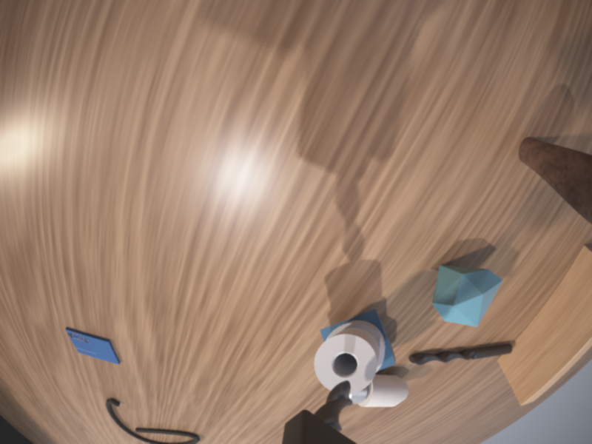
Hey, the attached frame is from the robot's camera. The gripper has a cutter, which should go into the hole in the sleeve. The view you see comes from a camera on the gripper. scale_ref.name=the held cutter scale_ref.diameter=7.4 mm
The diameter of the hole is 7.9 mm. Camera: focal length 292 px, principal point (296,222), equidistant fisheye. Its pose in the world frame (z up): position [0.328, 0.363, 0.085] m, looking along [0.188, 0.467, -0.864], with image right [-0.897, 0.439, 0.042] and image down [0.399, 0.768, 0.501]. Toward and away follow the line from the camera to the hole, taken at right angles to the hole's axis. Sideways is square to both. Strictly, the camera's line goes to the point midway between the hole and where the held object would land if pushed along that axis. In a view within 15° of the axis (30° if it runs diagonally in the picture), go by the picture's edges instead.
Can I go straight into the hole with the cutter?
Not yet. Shift the cutter 4.3 mm to the left and 5.7 mm toward the viewer. Then slide it straight in.
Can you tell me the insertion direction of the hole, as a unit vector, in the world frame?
[0.00, 0.76, -0.65]
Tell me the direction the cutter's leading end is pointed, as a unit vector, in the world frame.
[0.00, 0.76, -0.65]
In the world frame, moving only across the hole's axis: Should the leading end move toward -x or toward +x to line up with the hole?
-x
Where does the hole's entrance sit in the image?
(345,364)
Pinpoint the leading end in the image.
(344,390)
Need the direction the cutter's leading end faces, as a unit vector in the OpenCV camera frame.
[0.30, 0.26, 0.92]
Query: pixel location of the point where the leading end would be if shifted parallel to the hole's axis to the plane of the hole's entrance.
(348,385)
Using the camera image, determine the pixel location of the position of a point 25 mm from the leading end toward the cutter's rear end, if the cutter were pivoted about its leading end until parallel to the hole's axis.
(327,421)
